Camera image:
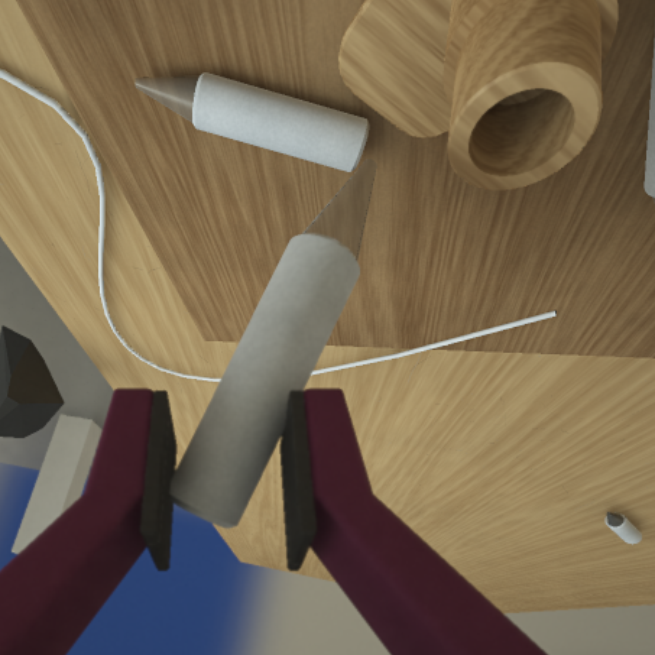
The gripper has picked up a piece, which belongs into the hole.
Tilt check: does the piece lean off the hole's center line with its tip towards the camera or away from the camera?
towards
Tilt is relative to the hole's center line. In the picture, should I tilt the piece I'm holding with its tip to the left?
Yes
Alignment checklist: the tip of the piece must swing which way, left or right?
left
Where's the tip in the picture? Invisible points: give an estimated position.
(370, 164)
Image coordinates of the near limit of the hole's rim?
(531, 89)
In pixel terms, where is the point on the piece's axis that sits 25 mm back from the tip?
(302, 302)
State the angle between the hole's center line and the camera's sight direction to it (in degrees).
38.5
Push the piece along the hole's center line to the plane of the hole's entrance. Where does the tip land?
(374, 143)
